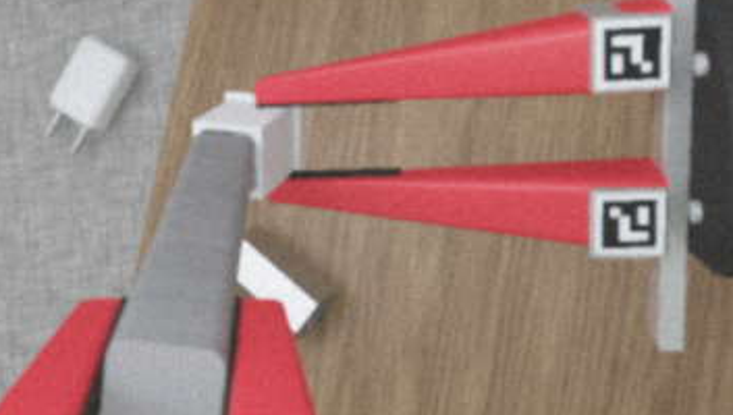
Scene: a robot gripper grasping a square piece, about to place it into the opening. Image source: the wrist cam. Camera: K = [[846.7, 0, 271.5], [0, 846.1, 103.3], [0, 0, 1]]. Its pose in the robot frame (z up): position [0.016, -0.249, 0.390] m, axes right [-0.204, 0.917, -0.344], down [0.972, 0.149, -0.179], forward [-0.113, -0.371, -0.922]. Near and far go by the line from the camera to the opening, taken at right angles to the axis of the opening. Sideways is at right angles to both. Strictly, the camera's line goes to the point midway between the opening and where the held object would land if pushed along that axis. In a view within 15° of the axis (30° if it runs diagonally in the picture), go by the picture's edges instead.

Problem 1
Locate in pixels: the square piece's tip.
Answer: (222, 164)

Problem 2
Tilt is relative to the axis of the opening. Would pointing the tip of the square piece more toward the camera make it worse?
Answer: No

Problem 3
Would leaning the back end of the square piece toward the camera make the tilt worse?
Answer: Yes

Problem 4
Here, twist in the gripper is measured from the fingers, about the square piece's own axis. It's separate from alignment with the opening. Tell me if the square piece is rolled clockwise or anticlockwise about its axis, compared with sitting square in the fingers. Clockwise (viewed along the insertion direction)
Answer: clockwise

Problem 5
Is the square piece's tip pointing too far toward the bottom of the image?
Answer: No

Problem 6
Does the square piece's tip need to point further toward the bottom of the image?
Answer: Yes

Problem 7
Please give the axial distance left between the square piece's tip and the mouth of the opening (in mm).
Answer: 3.1 mm

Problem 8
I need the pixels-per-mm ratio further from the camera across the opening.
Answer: 3.6

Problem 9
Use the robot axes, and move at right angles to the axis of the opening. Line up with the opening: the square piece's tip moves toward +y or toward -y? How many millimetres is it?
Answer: 0.0 mm

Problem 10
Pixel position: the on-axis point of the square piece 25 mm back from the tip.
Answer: (212, 201)

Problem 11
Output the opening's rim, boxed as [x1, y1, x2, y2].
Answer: [197, 127, 257, 193]

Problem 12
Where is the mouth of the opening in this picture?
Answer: (227, 160)

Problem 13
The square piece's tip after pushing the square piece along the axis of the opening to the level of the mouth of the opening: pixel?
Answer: (227, 160)

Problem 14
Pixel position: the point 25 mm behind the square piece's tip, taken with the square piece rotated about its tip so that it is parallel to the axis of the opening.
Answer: (170, 202)

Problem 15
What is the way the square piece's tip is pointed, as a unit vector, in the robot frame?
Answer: [-0.34, -0.38, -0.86]

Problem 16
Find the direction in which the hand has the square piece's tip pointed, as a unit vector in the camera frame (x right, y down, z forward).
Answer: [0.02, -0.23, 0.97]

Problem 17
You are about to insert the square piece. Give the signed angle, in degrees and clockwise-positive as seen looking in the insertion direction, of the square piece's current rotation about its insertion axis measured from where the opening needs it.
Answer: +9°

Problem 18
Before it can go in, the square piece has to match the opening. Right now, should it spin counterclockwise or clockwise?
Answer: counterclockwise

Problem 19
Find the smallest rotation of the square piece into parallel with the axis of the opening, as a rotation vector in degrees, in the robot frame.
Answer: [19, 3, -9]
